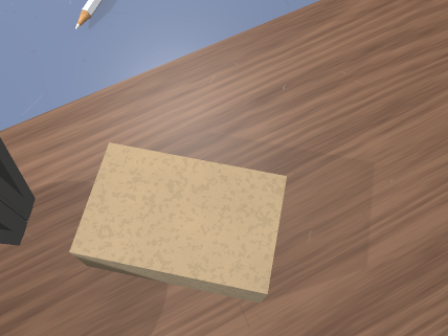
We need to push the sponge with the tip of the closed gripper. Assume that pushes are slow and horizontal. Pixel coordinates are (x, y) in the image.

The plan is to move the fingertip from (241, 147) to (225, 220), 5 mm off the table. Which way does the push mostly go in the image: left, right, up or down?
down

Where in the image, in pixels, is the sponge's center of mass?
(184, 222)

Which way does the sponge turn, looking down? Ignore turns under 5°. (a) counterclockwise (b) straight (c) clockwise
c
